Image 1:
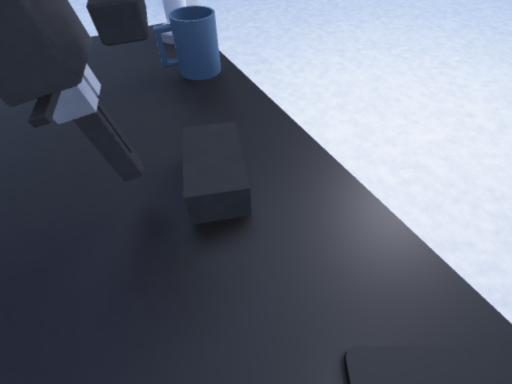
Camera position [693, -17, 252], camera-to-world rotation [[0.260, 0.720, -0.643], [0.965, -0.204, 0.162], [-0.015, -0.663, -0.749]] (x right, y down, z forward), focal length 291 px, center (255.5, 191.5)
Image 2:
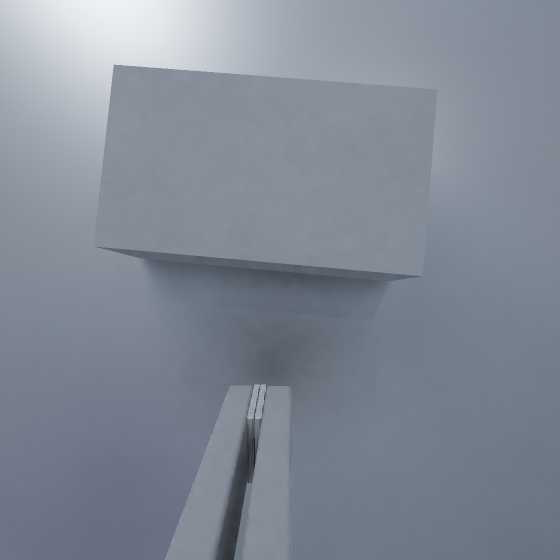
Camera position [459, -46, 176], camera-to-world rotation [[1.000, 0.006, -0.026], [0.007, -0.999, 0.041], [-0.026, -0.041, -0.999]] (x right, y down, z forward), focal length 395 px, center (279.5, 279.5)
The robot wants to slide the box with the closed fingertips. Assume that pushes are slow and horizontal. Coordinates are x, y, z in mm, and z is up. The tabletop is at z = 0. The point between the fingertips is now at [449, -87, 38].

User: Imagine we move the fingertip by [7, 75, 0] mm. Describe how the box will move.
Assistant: It slides, and turns counterclockwise by about 5° (seen from above).

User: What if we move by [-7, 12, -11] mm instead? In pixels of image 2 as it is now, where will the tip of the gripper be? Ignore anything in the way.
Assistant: [243, 370]

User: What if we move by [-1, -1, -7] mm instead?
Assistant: [258, 410]
